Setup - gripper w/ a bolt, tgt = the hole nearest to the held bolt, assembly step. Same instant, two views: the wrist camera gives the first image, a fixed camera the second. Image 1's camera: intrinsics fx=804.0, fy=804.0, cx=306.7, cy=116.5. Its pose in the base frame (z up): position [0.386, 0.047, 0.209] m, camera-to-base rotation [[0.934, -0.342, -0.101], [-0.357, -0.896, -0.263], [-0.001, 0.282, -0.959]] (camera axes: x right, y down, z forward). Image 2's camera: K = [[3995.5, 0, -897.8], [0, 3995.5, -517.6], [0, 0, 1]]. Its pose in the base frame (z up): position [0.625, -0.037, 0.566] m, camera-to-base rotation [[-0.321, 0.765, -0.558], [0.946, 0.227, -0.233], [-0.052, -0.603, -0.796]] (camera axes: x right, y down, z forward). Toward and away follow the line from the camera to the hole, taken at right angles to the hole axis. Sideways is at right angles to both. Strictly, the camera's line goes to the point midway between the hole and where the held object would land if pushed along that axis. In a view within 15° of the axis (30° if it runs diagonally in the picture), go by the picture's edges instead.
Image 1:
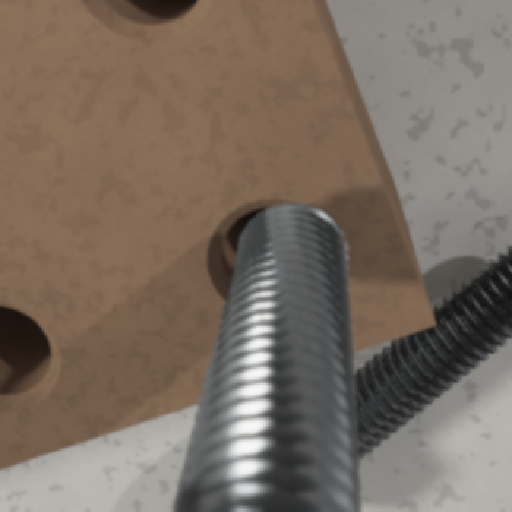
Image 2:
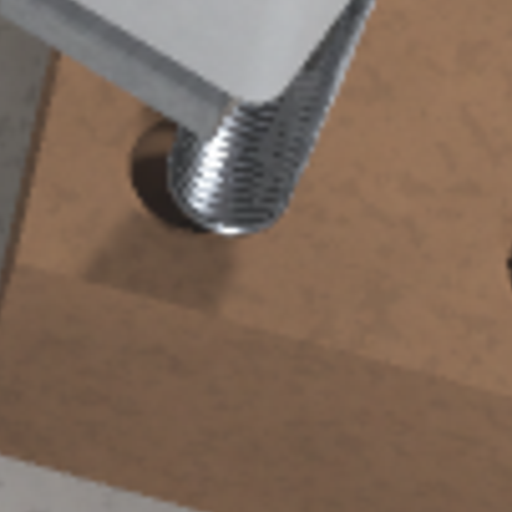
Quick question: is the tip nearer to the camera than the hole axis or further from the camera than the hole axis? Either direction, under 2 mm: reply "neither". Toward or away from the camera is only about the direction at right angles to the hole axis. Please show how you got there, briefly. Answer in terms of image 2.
Image 2: tip at (227, 181), hole at (196, 166)
Image 1: tip at (293, 251), hole at (273, 261)
Let g be the gap along the axis, d the offset away from image 2's camera, and s the offset to the right in image 2
s ≈ 4.2 mm
In image 2 it looks -0.4 mm out along the axis: 0.49 g + 0.87 d - 0.01 s = -0.4
In image 1 it looks 2.7 mm across the axis (right is positive): -0.95 d - 0.32 s = 2.7
Solving: g = 6.8 mm, d = -4.3 mm
=> nearer
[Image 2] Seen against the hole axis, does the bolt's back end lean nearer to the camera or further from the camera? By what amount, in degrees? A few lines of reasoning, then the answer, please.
If it were straight, the bolt would be seen about 30° from end-on
It's seen about 31° from end-on
Its back end leans 31 - 30 = 1° further from the camera, so its tip points nearer to the camera
=> further, 1°
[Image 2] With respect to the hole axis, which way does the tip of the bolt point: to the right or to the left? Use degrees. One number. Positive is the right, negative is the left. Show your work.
Tip at (227, 181)
10 mm back along its center line: (242, 143)
If it were straight, that would be at (241, 144)
The difference has a component of 0.7 px to the right
At about 8.46 px/mm, that's 0.7 / 8.46 = 0.1 mm
Its back end leans asin(0.1 / 10) = 1° that way, so its tip points to the left
=> -1
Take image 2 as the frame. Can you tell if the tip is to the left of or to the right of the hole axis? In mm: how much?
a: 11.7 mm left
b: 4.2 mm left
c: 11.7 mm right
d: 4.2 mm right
d
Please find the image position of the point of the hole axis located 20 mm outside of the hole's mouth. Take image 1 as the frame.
(267, 331)
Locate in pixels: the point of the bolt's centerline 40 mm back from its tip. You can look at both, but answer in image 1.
(275, 433)
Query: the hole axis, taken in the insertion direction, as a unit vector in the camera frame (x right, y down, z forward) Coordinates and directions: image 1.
[0.00, -0.28, 0.96]
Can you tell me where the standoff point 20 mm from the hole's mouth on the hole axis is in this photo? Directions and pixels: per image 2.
(223, 91)
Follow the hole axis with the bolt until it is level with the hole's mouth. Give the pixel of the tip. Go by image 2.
(218, 206)
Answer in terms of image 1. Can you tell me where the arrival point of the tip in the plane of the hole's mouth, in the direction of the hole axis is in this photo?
(294, 231)
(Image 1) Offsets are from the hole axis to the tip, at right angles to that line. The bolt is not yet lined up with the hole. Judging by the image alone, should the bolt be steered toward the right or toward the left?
Toward the left
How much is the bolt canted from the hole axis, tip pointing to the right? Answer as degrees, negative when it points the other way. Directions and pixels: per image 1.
1
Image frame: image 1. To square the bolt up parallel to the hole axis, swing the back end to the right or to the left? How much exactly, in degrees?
right, 1°
